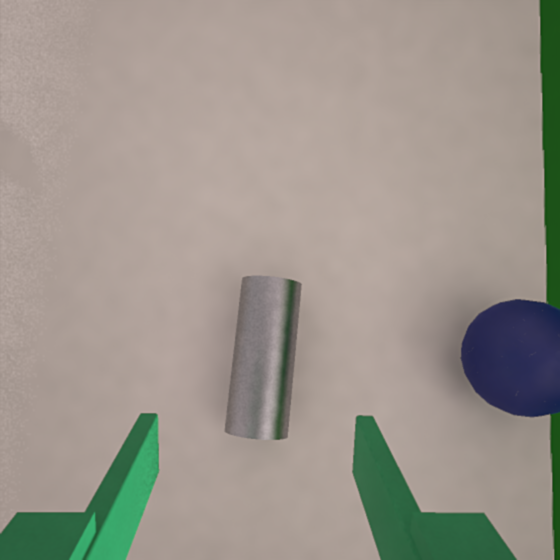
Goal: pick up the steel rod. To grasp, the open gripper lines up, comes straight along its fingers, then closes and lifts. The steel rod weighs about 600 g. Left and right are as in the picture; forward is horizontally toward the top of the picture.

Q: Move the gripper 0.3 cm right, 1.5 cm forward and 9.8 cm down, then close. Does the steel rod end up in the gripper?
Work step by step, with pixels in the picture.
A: Open fingertips: (203, 383) and (322, 384)
Their height above the table: 1.0 cm
Way in: clear.
The fingers overlap it by 2.9 cm from their tips.
Width at the pads: 3.5 cm
Once gripped, the pads press on it head-on.
Weight: about 600 g
Center of mass: (264, 355)
The pads can hold that.
Answer: Yes

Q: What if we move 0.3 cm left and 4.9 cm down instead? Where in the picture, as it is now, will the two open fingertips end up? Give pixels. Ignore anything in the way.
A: (175, 422) and (323, 423)

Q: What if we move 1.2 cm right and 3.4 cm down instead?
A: (206, 427) and (365, 428)

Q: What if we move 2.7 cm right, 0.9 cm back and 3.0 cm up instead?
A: (233, 495) and (470, 495)
